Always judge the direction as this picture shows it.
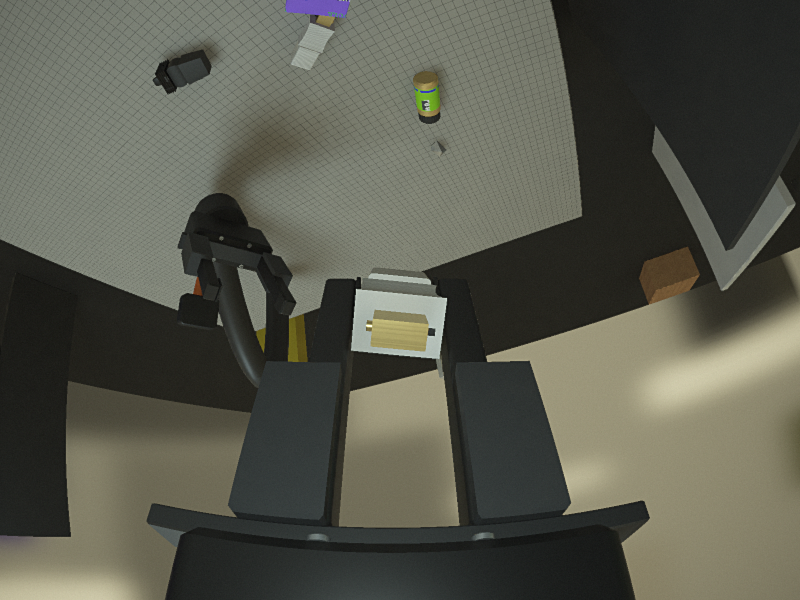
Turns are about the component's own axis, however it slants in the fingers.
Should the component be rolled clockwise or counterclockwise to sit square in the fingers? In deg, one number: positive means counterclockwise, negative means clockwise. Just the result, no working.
5.8

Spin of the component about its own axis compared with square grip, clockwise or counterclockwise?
clockwise
